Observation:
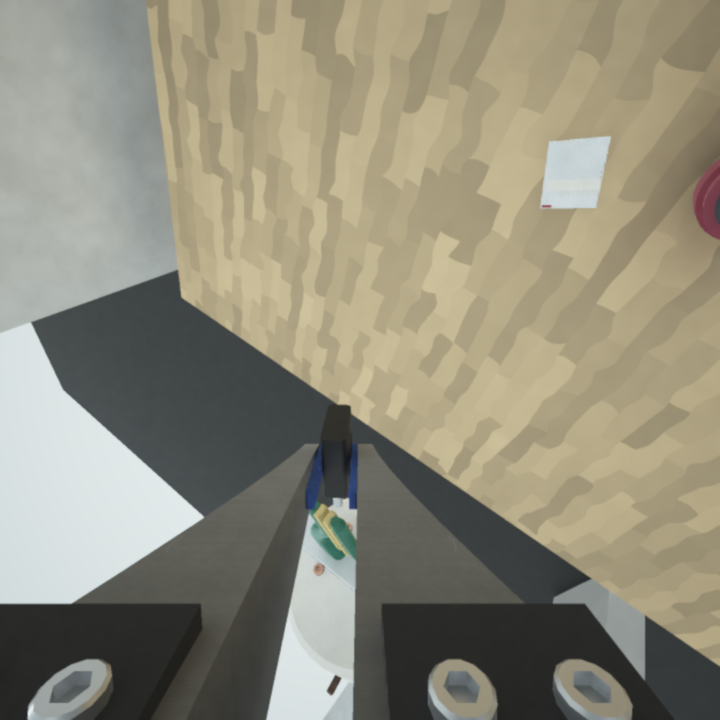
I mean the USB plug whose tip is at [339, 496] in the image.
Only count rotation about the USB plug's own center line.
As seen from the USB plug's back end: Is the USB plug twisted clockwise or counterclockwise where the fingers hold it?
Clockwise
